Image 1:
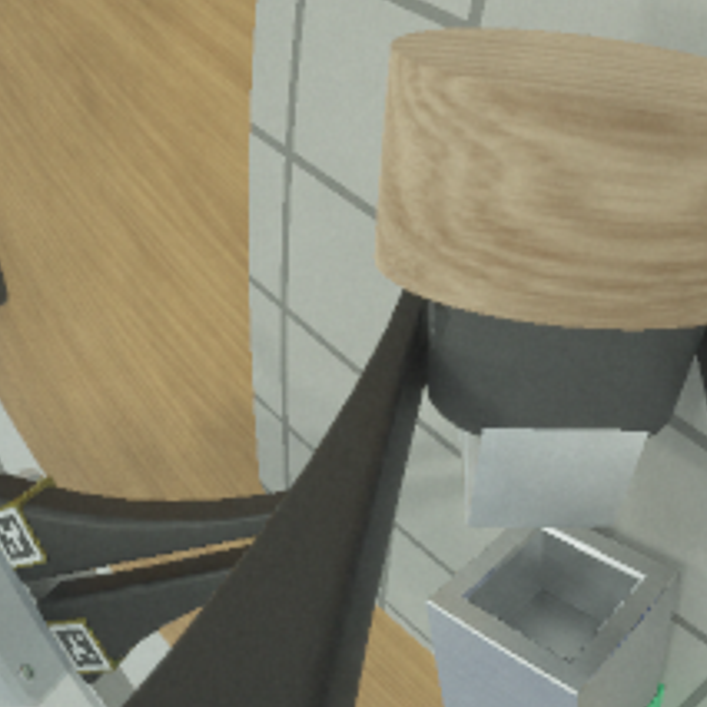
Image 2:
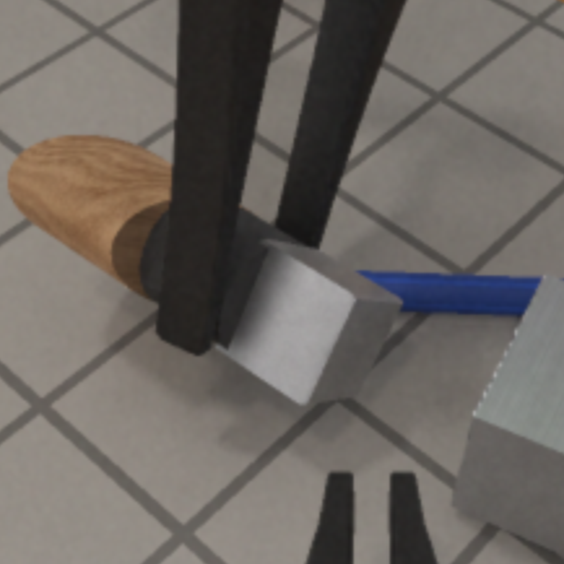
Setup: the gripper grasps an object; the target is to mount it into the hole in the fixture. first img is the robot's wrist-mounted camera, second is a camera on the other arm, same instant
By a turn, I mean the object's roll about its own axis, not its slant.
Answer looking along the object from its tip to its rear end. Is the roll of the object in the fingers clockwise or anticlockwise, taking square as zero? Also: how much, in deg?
9° clockwise
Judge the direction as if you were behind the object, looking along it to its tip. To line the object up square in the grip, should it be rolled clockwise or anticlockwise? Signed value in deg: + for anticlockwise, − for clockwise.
-9
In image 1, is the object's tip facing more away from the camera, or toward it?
away
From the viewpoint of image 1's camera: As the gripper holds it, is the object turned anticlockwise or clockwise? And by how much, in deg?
9° anticlockwise
